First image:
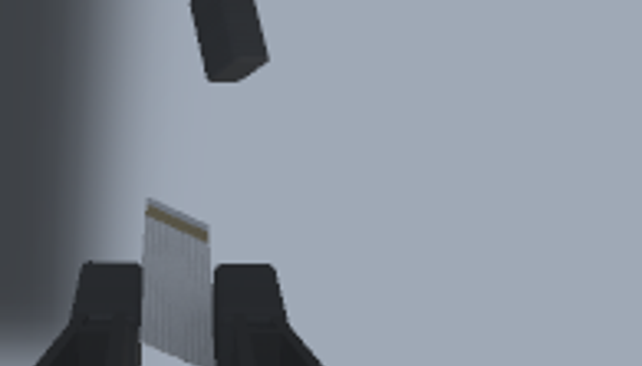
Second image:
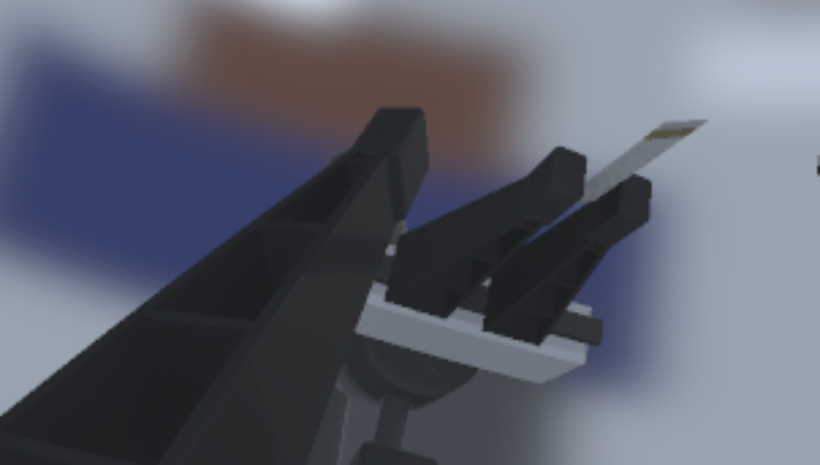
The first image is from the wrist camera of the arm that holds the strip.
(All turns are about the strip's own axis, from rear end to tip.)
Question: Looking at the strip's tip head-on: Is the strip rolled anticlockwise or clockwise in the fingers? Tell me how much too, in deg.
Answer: Anticlockwise, 26°
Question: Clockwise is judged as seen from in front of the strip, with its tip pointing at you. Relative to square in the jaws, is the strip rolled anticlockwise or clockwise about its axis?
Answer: Anticlockwise
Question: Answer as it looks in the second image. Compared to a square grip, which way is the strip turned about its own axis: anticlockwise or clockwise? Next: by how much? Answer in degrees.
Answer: Anticlockwise, 26°
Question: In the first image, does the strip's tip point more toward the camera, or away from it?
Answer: Away
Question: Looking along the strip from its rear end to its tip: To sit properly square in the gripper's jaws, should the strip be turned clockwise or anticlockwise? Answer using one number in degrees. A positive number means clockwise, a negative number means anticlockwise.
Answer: -26
